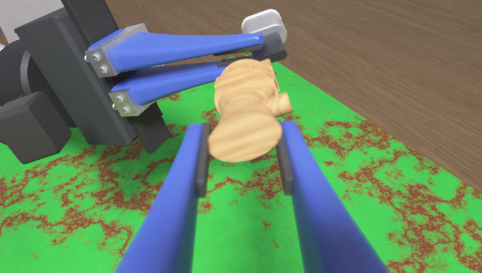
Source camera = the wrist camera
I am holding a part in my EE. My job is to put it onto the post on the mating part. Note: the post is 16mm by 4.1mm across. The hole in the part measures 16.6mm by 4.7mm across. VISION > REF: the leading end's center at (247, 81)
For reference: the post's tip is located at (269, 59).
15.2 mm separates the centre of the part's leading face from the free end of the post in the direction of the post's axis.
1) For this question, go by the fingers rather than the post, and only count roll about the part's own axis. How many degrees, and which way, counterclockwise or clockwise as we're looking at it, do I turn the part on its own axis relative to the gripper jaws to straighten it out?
20 degrees clockwise

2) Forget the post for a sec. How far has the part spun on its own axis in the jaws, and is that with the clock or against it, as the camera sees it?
20 degrees against the clock

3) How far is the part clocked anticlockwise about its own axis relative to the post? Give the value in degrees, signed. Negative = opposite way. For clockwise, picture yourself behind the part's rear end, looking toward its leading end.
2

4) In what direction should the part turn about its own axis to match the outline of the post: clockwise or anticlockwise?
clockwise

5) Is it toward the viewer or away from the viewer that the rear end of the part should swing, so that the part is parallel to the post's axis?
away

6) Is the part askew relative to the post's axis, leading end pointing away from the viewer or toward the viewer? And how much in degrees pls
away, 6°

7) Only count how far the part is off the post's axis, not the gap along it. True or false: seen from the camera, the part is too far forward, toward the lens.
False

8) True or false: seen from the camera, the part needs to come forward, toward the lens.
True

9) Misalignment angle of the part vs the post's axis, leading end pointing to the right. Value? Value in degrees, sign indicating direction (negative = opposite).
2
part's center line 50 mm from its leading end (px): (244, 128)
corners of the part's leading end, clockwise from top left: (215, 78), (269, 58), (279, 85), (226, 103)
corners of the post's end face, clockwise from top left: (251, 60), (285, 49), (288, 57), (254, 68)
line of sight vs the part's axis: 16°
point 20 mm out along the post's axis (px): (273, 75)
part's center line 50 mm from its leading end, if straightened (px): (251, 143)
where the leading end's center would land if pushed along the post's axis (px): (246, 69)
